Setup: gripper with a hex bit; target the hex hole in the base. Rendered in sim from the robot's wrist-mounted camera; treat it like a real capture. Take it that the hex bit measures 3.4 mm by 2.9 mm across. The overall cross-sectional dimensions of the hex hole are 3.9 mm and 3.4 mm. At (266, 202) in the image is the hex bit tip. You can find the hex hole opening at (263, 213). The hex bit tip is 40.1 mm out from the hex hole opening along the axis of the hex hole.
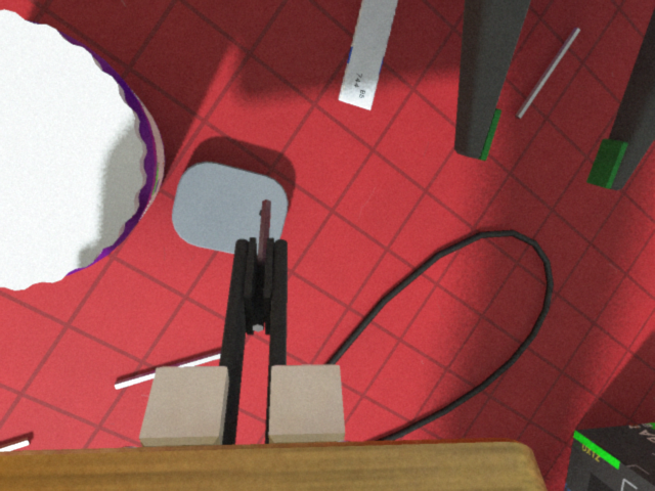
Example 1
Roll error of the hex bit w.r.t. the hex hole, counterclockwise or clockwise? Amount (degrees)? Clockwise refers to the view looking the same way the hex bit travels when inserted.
Unclear from this view: somewhere between 4° clockwise and 25° counterclockwise. A closer look or another angle would help.

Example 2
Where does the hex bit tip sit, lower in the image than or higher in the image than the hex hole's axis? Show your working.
Leading end at (266, 202), hex hole at (263, 213)
Gap along the axis ≈ 40.1 mm
Pushed straight in, it lands at (251, 194)
Its miss has a component of 19.5 px up in the image
Scale that way ≈ 2.43 px/mm
Offset = 19.5 / 2.43 = 8.0 mm
Final answer: higher

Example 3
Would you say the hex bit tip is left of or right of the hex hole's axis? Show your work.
Leading end at (266, 202), hex hole at (263, 213)
Gap along the axis ≈ 40.1 mm
Pushed straight in, it lands at (251, 194)
Its miss has a component of 11.4 px left
Scale that way ≈ 2.44 px/mm
Offset = 11.4 / 2.44 = 4.7 mm
Final answer: left

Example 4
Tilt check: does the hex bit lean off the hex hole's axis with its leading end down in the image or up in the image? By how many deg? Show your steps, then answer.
Leading end at (266, 202)
50 mm back along its center line: (258, 319)
If it were straight, that would be at (299, 222)
The difference has a component of 102.0 px down in the image
At about 3.97 px/mm, that's 102.0 / 3.97 = 25.7 mm
Its tail end leans asin(25.7 / 50) = 31° that way, so its leading end points up in the image
Final answer: 31° up

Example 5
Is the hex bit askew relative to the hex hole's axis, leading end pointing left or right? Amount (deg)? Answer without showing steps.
11° right

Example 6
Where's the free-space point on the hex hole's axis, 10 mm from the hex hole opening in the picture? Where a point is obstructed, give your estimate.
(267, 216)

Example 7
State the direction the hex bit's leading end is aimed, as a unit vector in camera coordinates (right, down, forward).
[-0.06, -0.66, 0.75]
